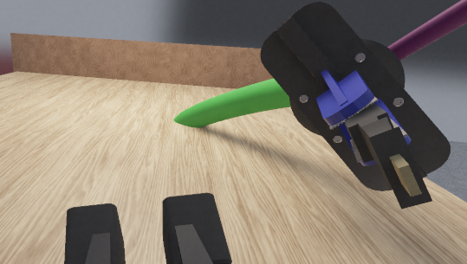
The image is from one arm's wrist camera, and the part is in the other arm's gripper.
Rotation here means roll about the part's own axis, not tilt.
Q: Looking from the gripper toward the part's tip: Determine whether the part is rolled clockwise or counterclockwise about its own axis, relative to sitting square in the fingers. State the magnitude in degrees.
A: counterclockwise, 13 degrees

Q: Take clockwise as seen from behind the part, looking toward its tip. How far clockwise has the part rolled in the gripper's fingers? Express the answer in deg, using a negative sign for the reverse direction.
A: -13

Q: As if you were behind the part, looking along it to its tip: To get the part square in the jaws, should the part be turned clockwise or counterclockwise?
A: clockwise
